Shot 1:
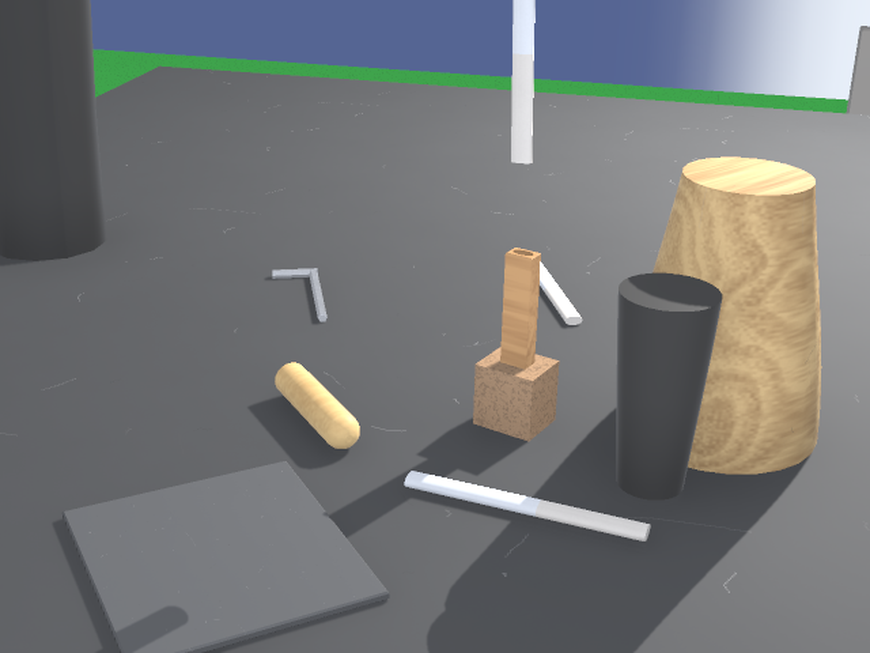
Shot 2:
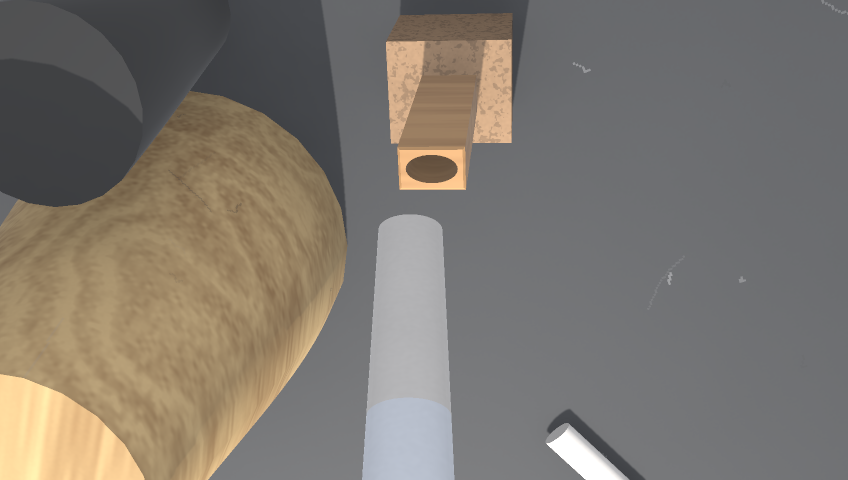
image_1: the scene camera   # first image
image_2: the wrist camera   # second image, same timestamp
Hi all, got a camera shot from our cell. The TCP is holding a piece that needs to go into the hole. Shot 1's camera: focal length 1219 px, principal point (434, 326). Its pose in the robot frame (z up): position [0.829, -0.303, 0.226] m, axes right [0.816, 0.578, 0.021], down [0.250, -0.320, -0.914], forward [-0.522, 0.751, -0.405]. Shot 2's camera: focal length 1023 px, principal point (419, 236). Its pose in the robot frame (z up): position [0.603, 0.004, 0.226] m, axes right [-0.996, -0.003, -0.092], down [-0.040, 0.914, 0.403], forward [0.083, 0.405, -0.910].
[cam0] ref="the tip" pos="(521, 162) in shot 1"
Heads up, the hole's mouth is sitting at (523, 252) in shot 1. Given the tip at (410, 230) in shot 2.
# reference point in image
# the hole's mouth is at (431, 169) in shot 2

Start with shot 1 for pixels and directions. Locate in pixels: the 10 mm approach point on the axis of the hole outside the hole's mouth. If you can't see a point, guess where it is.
(524, 226)

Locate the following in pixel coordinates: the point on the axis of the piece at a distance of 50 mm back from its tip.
(523, 16)

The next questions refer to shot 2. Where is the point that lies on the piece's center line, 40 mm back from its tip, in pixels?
(408, 433)

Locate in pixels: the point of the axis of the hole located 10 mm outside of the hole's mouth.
(426, 191)

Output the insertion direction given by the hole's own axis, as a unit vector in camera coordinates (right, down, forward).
[0.09, -0.40, 0.91]

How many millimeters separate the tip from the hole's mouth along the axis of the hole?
35.3 mm

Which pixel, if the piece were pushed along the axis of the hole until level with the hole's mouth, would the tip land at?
(432, 142)

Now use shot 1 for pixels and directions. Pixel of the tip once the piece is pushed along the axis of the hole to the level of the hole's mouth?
(516, 256)

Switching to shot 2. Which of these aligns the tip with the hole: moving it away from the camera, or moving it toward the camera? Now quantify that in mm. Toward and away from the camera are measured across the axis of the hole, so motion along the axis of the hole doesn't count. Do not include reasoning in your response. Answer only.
away, 4.4 mm

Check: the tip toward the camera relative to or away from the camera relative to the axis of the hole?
toward

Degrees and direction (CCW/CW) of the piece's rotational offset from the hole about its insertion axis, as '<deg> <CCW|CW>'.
3 CW

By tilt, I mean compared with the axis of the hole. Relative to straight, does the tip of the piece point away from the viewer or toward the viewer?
toward

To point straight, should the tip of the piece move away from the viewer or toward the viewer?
away

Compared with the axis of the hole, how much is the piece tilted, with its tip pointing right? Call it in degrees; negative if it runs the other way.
-6

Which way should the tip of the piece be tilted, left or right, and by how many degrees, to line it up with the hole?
Right, 6 degrees
